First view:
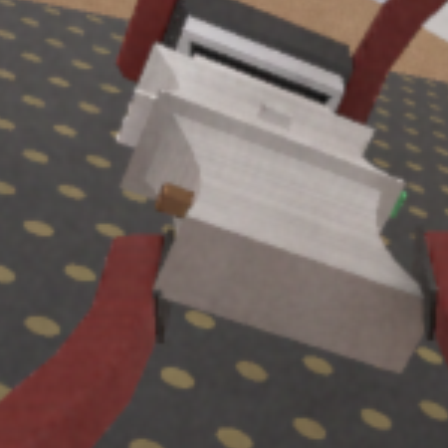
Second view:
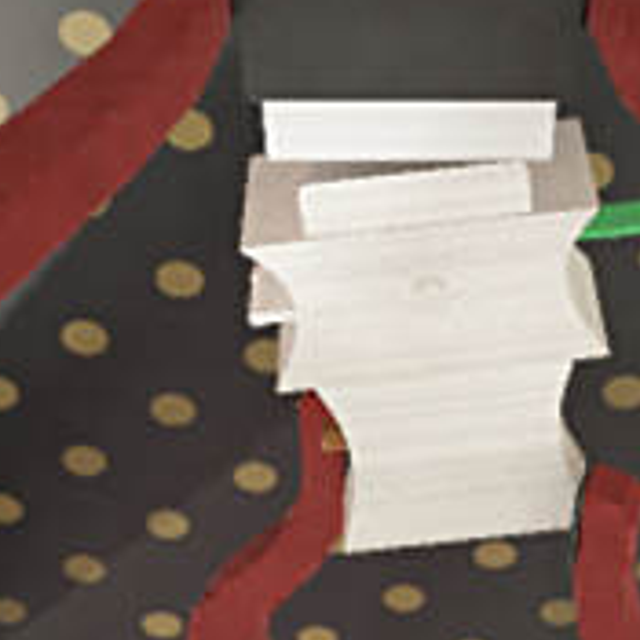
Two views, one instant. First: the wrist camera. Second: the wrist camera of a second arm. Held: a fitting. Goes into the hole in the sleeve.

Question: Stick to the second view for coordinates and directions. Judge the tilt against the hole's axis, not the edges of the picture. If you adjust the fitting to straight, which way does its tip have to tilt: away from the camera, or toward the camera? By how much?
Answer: Toward the camera, 3 degrees

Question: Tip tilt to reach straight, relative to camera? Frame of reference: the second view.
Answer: 3° toward the camera.

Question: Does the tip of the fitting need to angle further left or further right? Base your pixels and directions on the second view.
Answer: Further right

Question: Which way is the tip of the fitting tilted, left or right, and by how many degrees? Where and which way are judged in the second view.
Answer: Left, 7 degrees
